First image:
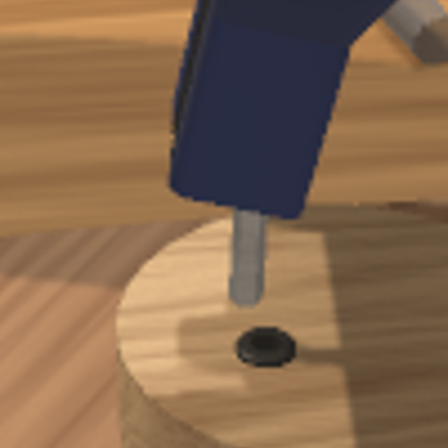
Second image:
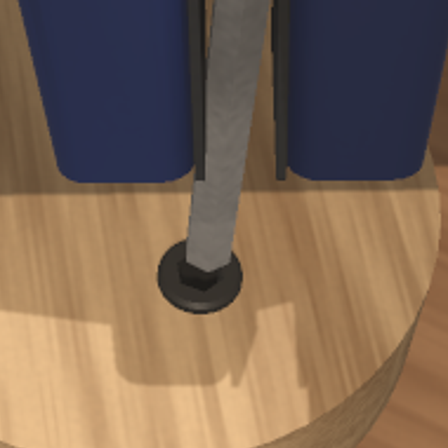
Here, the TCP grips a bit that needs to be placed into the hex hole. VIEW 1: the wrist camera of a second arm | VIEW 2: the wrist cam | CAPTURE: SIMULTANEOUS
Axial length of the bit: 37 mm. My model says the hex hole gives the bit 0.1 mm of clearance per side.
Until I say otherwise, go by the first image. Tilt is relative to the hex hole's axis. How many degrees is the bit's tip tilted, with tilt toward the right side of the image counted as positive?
-2°

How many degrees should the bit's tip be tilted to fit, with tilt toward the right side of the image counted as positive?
2°

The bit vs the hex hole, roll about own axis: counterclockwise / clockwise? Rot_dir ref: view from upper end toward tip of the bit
Clockwise

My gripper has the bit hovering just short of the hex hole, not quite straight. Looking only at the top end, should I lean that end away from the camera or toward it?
Away from the camera.

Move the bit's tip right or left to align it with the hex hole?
Right

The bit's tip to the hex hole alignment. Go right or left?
Right
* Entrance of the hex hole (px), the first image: x=266, y=342
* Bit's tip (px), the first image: x=245, y=298
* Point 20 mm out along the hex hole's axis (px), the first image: x=268, y=205
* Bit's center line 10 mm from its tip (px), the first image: x=249, y=230
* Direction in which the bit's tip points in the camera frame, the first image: [0.01, 0.68, 0.73]
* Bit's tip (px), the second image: x=207, y=253
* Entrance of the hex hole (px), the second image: x=200, y=270
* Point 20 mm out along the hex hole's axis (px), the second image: x=211, y=132
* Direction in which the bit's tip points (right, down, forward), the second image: [-0.10, 0.53, 0.84]
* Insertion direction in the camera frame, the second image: [-0.07, 0.50, 0.86]
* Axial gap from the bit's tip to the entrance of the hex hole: 7 mm
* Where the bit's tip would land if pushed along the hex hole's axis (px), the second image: x=203, y=295
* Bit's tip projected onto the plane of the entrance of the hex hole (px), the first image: x=245, y=343

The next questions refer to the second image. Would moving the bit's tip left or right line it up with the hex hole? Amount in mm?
0 mm
